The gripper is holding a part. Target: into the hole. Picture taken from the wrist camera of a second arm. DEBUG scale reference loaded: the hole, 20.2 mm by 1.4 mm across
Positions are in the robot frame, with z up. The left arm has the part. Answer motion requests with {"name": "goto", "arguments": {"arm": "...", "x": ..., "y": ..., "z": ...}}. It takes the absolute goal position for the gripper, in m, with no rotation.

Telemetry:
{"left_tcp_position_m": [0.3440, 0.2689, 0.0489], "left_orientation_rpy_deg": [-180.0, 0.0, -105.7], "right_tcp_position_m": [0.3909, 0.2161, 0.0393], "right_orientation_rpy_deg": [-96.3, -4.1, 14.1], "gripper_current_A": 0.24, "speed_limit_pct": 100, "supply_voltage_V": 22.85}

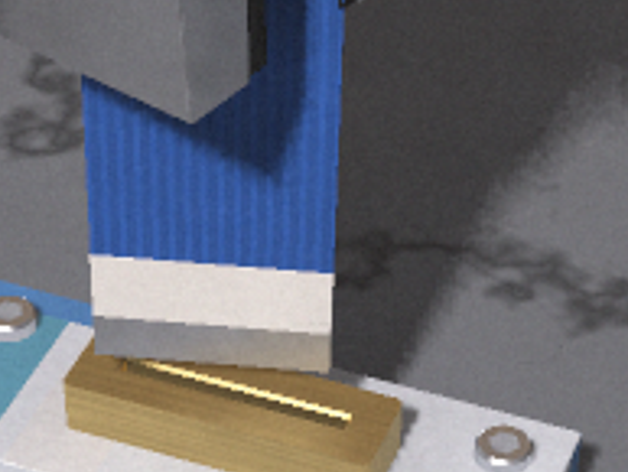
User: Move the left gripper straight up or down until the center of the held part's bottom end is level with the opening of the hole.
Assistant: {"name": "goto", "arguments": {"arm": "left", "x": 0.3440, "y": 0.2689, "z": 0.0460}}
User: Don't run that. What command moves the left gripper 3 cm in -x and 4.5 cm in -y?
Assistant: {"name": "goto", "arguments": {"arm": "left", "x": 0.3140, "y": 0.2239, "z": 0.0489}}
